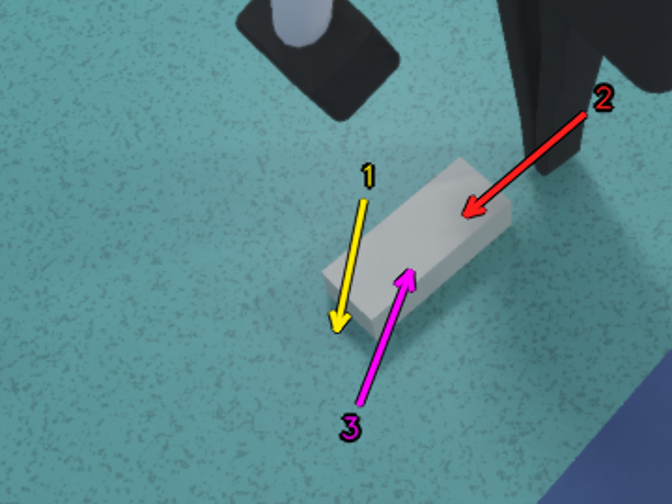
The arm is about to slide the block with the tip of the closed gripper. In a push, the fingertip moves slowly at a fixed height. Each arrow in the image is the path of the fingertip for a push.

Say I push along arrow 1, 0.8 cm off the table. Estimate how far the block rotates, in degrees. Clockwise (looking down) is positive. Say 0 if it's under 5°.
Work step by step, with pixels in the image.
The push goes from (363, 201) to (337, 329).
In the image, it goes mostly down.
The center of mass is at (419, 247).
The push's line passes left of the center of mass.
Pushing down, left of the center of mass, turns it counterclockwise.
Answer: -25
